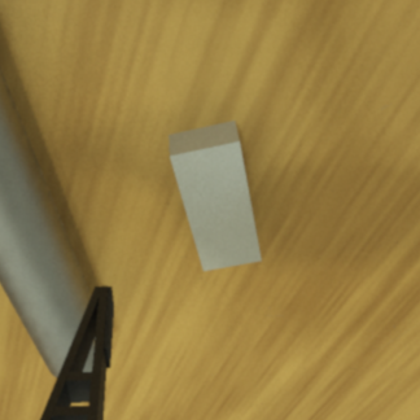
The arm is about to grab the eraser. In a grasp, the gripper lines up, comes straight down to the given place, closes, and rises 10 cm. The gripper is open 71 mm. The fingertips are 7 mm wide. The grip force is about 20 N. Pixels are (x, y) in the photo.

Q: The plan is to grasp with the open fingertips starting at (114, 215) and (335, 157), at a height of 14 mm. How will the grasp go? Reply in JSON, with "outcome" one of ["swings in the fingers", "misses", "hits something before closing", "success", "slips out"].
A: {"outcome": "misses"}
